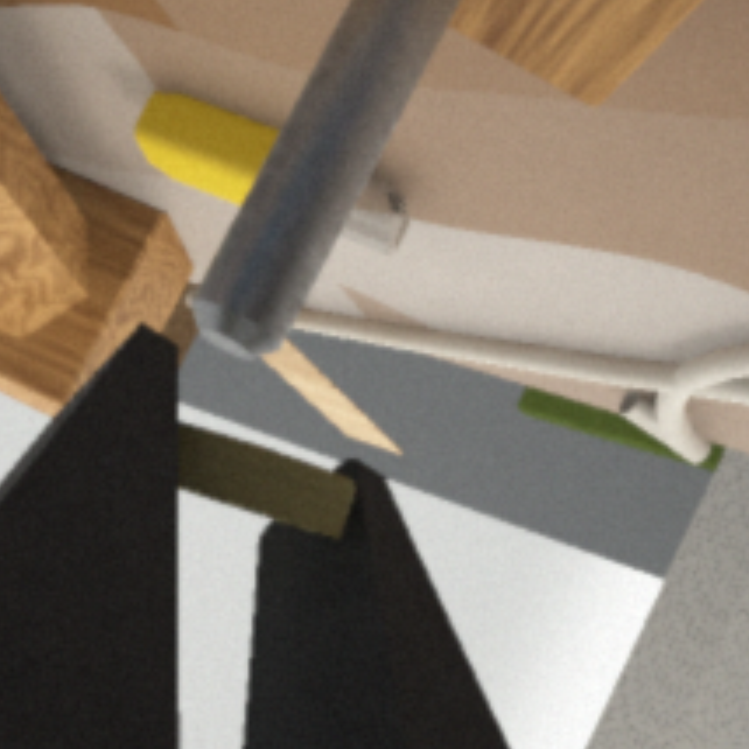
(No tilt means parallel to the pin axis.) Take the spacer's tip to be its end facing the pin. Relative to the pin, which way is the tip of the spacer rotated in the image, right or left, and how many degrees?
Left, 10 degrees
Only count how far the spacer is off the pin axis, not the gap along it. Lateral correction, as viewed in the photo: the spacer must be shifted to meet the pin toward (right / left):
Left
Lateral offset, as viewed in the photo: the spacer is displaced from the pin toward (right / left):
Right
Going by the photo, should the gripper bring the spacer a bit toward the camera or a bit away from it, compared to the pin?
A bit away from the camera, 6.6 mm.
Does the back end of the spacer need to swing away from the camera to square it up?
No
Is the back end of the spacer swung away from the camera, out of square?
Yes
